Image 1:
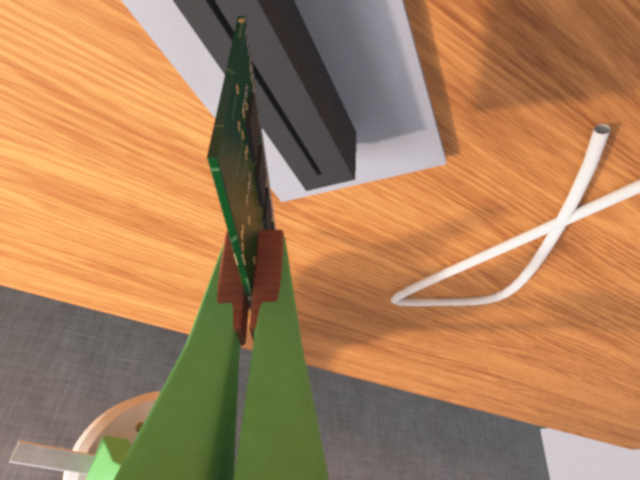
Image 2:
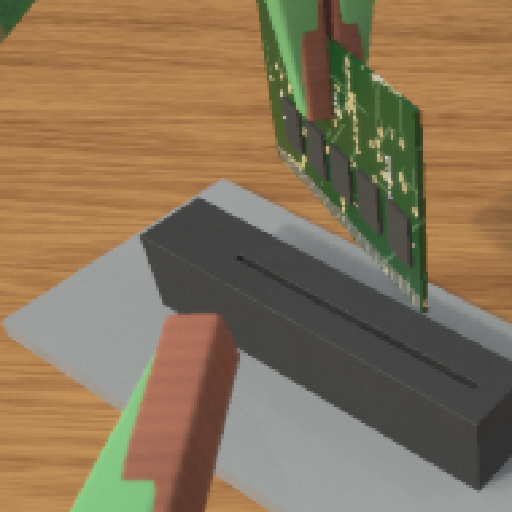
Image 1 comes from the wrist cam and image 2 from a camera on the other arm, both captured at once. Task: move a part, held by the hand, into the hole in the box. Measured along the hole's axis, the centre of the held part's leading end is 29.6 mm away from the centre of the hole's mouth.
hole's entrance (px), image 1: (269, 94)
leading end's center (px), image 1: (264, 164)
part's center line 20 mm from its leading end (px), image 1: (259, 216)
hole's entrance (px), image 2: (350, 317)
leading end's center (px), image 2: (345, 225)
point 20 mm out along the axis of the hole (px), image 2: (340, 258)
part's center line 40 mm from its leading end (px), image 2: (329, 62)
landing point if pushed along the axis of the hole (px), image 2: (358, 314)
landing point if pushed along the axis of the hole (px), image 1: (276, 95)
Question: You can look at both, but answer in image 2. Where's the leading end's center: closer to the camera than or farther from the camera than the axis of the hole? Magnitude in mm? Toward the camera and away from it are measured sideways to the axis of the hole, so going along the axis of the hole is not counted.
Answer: farther, 1 mm
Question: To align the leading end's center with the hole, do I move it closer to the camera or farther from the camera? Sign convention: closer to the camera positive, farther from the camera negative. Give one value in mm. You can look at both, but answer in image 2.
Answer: 1
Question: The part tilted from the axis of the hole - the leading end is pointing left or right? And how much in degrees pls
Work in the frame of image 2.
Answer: left, 3°
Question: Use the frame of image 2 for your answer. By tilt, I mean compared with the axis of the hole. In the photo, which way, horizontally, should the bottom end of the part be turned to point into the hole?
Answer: Right
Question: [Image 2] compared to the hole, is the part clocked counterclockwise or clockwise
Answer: clockwise
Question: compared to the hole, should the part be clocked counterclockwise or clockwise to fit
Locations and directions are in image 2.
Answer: counterclockwise
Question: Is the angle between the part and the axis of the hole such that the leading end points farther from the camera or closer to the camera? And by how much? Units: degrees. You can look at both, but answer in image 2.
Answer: closer, 7°
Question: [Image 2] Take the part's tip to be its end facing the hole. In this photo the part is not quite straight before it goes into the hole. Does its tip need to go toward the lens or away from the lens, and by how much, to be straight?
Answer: Away from the lens, 7°
